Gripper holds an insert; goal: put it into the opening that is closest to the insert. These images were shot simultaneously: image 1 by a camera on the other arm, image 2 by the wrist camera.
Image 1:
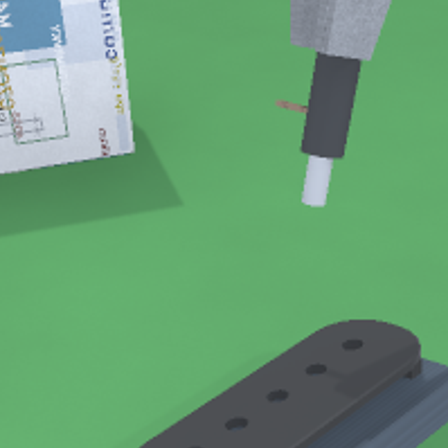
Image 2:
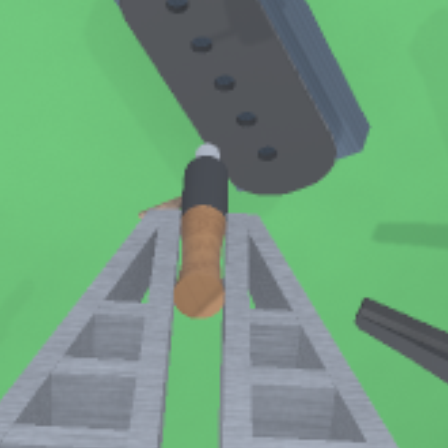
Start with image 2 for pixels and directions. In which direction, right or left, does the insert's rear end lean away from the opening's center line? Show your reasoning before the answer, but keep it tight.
Tip at [207, 154]
30 mm back along its center line: [201, 250]
If it were straight, that would be at [211, 304]
The difference has a component of 8.2 px left
At about 7.12 px/mm, that's 8.2 / 7.12 = 1.2 mm
Its rear end leans asin(1.2 / 30) = 2° that way, so its tip points right
Answer: Left

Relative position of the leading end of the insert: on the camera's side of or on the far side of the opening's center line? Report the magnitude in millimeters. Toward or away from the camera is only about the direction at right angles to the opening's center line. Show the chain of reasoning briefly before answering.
Image 2: tip at [207, 154], opening at [201, 45]
Image 1: tip at [313, 203], opening at [315, 369]
Let g be the gap along the axis, d the offset away from image 2's camera, and s the offset to the right in image 2
s ≈ 0.6 mm
In image 2 it looks 17.5 mm out along the axis: 0.64 g + 0.77 d = 17.5
In image 1 it looks 26.5 mm out along the axis: 0.86 g - 0.18 d - 0.47 s = 26.5
Solving: g = 30.6 mm, d = -2.7 mm
Answer: Camera's side, 2.7 mm

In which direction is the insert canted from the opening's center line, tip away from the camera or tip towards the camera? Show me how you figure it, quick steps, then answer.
Tip at [207, 154]
30 mm back along its center line: [201, 250]
If it were straight, that would be at [211, 304]
The difference has a component of 45.2 px towards the camera
At about 4.57 px/mm, that's 45.2 / 4.57 = 9.9 mm
Its rear end leans asin(9.9 / 30) = 19° that way, so its tip points away from the camera
Answer: Away
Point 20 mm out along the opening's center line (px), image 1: [303, 267]
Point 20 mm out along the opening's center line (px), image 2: [203, 121]
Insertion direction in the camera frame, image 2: [-0.04, -0.65, 0.76]
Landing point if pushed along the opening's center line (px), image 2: [204, 33]
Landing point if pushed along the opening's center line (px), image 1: [330, 366]
